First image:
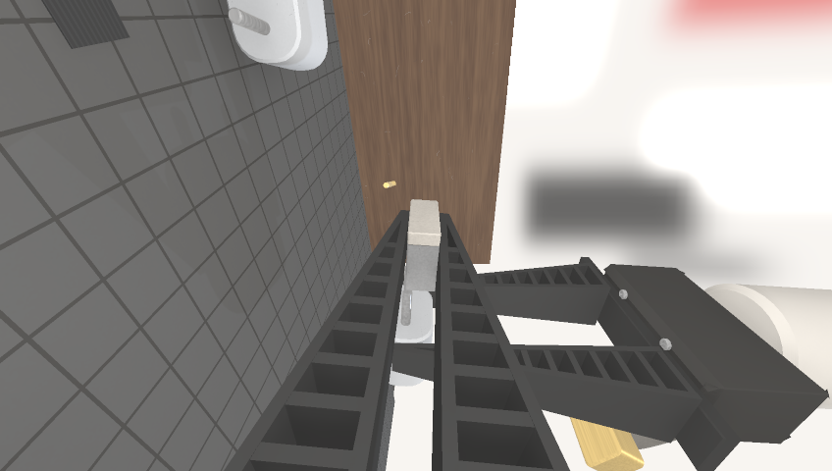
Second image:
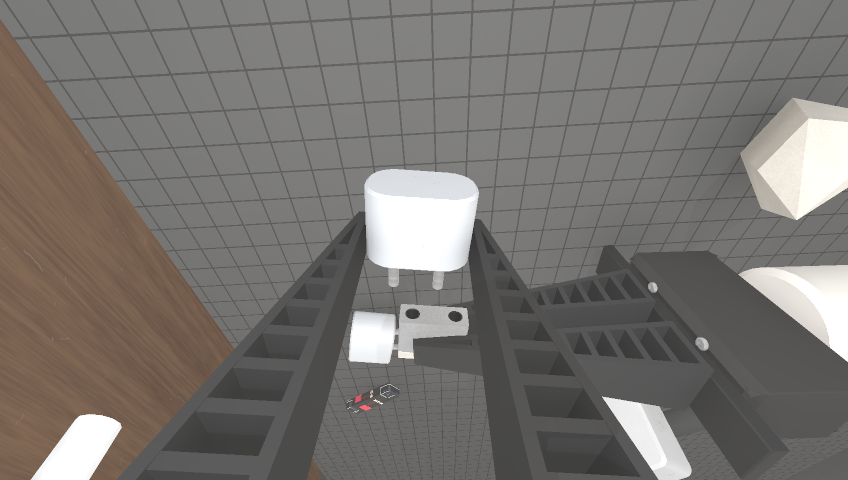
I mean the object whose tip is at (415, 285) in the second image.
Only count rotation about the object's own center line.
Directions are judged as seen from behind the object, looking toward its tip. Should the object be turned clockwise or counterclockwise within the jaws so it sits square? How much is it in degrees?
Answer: 0 degrees
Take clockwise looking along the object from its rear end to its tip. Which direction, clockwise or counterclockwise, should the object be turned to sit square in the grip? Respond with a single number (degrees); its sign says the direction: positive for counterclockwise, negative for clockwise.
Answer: 0
